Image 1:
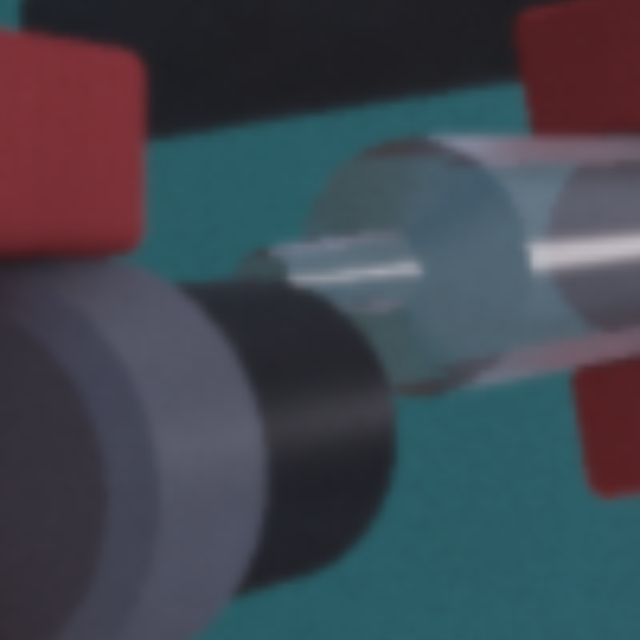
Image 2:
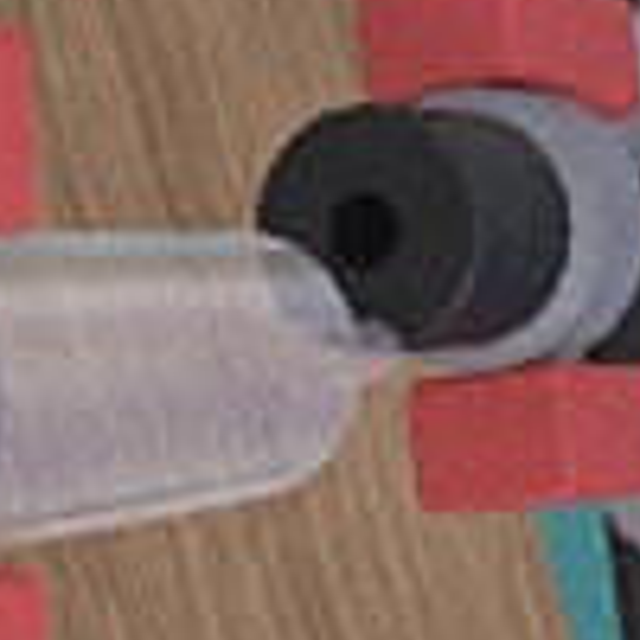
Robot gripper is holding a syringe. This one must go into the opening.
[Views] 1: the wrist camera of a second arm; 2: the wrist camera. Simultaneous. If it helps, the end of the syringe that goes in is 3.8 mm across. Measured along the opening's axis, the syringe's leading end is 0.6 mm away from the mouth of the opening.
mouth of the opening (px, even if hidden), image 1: (265, 429)
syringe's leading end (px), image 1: (262, 283)
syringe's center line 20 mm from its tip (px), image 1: (452, 263)
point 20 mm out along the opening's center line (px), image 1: (456, 393)
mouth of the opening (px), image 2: (364, 229)
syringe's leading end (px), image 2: (374, 350)
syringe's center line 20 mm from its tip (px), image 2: (195, 369)
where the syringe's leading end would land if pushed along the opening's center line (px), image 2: (379, 349)
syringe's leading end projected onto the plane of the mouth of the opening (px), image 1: (256, 284)
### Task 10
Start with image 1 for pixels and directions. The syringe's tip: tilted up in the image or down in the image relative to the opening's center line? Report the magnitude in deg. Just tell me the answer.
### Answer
0 degrees
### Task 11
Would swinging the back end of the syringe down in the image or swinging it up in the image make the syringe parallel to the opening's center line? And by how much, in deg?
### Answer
0 degrees
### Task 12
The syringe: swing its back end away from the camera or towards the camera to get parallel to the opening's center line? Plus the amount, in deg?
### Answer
0 degrees
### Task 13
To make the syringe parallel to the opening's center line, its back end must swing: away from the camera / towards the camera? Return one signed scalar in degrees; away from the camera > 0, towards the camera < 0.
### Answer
0
